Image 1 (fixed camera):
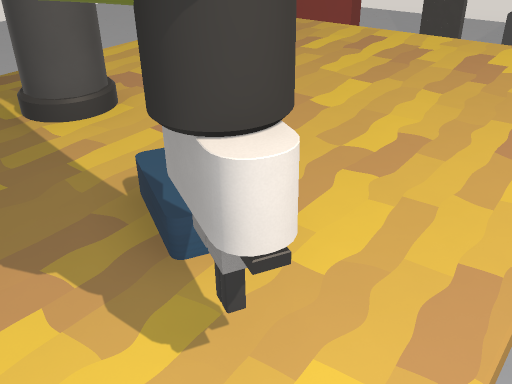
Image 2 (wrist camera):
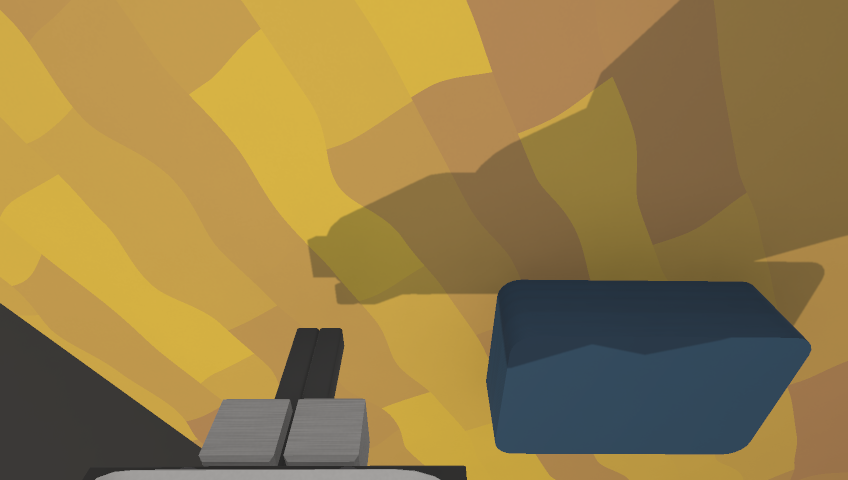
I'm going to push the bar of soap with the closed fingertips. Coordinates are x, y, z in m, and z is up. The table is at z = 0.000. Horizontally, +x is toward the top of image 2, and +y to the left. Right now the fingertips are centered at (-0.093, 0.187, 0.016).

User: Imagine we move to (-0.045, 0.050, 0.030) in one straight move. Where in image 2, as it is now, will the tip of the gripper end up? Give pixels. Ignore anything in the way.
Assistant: (845, 232)

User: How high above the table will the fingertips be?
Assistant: 0.030 m

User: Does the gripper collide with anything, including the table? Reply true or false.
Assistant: false

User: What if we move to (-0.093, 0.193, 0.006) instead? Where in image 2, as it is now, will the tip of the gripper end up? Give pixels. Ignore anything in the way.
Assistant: (307, 316)

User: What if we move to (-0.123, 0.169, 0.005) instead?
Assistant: (382, 372)

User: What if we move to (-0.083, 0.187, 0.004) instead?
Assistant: (323, 289)

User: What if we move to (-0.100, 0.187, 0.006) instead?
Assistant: (329, 330)
